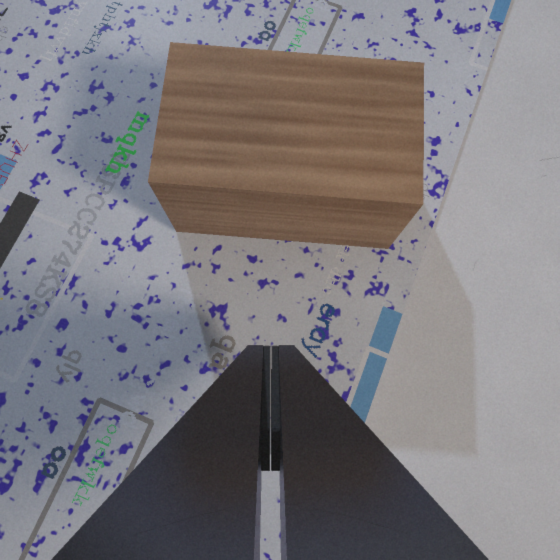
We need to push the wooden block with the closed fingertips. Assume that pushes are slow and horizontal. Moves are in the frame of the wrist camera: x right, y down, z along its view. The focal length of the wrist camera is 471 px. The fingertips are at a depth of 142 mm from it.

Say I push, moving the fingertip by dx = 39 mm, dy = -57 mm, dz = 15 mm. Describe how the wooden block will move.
It slides, and turns counterclockwise by about 20° (seen from above).

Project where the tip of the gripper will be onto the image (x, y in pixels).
[387, 185]

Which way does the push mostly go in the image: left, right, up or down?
up

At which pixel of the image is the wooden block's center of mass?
[288, 154]
